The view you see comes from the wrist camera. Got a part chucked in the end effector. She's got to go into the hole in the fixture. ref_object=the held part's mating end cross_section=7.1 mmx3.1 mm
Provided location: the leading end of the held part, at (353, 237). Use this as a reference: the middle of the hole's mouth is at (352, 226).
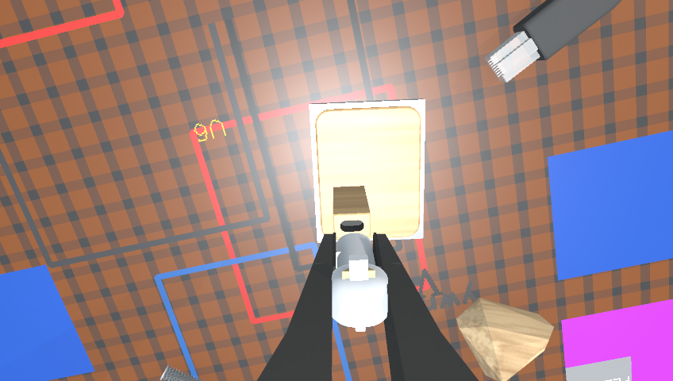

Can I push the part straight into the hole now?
Yes. It's lined up and straight, so guide it straight in.

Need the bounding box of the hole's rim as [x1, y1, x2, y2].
[340, 220, 363, 231]

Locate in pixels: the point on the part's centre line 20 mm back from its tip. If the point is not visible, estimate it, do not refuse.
(356, 266)

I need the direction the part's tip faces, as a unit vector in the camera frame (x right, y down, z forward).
[0.00, -0.29, 0.96]

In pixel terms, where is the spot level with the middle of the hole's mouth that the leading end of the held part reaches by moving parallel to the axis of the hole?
(352, 225)

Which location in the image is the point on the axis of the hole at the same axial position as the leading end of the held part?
(353, 238)
